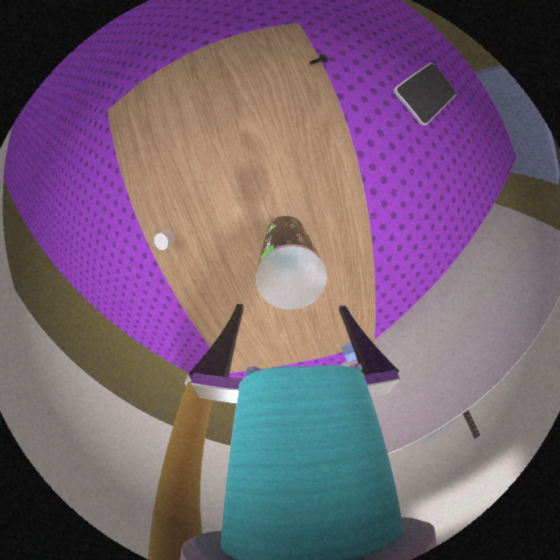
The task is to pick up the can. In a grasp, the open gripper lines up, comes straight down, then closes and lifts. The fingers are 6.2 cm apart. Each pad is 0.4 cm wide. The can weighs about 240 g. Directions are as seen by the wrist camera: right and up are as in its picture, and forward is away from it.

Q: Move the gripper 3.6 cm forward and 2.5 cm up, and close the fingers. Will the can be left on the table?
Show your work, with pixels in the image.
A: Open fingertips: [251, 270] and [326, 271]
Their height above the table: 11.7 cm
Way in: clear.
The fingers overlap it by 1.7 cm from their tips.
Width at the pads: 5.2 cm
Once gripped, the pads press on it head-on.
Weight: about 240 g
Center of mass: [287, 250], 0.2 cm horizontally from the middle of where it's gripped
The pads can hold that.
Answer: No

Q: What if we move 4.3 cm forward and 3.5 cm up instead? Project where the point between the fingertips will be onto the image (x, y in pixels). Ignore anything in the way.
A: [289, 259]

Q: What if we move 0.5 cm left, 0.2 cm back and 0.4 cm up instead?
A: [284, 301]

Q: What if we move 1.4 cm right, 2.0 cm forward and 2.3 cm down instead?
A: [309, 333]

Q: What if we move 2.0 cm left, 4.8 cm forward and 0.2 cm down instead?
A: [266, 302]
